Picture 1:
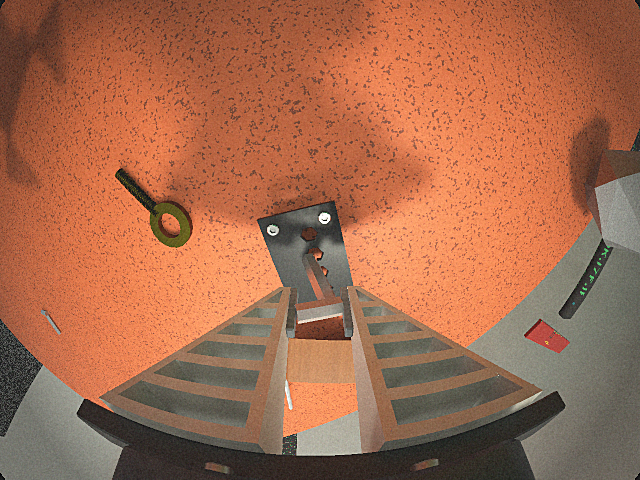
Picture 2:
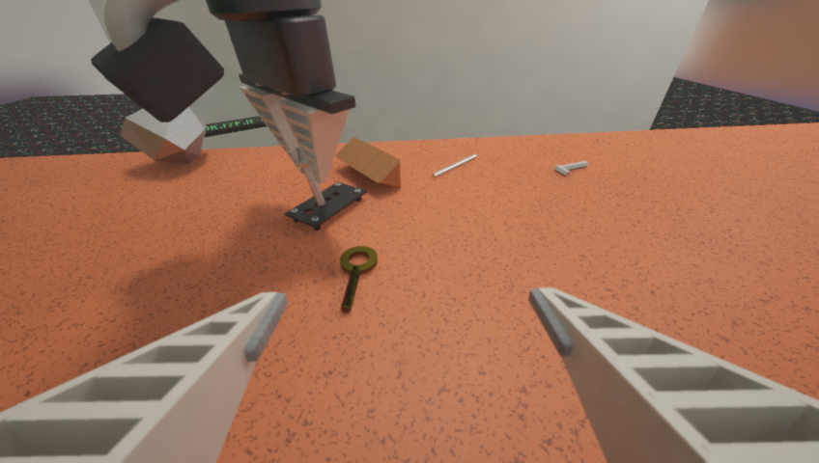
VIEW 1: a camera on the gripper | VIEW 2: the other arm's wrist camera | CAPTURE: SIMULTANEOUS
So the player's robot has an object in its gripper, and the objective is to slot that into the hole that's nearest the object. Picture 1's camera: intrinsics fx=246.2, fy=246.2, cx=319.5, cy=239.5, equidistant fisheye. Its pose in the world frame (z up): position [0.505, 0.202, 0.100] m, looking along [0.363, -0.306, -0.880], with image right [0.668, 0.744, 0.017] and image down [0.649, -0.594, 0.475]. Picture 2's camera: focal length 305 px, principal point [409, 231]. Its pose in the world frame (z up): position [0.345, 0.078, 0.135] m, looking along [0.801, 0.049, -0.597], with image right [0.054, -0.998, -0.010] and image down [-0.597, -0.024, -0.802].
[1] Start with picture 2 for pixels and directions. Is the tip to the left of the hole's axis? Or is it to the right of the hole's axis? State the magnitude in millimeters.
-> 2.7 mm right
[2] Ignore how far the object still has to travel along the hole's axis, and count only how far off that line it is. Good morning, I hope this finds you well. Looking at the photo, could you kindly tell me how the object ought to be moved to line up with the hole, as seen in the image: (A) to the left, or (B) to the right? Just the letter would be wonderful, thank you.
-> A
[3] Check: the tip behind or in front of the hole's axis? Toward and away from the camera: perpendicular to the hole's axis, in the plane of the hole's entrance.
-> in front
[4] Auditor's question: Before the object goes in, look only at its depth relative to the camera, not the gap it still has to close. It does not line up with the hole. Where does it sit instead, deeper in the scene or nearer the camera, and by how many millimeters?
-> Nearer the camera, 1.9 mm
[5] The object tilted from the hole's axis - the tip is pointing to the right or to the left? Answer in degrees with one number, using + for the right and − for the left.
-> 9
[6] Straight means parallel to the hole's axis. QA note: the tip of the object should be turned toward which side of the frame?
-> Left
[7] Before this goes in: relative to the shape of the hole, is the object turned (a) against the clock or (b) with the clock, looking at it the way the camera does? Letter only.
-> b
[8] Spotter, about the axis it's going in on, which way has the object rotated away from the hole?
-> Clockwise
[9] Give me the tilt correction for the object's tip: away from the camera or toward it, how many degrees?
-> Away from the camera, 12°
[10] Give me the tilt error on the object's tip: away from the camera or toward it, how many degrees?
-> Toward the camera, 12°
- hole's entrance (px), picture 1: [315, 254]
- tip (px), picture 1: [308, 259]
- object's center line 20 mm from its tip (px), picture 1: [320, 284]
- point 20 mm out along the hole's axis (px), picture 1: [315, 283]
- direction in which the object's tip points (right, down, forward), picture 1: [-0.26, -0.42, 0.87]
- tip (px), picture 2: [321, 204]
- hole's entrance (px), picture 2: [317, 205]
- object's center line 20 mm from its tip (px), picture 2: [312, 180]
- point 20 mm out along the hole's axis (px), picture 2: [312, 182]
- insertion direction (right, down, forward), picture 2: [0.01, 0.80, 0.60]
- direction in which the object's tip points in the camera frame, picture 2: [0.22, 0.86, 0.47]
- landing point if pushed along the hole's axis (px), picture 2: [321, 205]
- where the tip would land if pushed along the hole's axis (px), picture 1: [308, 257]
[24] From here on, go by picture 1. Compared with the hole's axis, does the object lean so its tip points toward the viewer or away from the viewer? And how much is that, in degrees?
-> 3° away
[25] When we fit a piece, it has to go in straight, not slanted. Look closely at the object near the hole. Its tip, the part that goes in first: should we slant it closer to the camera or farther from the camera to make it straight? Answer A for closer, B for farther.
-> A
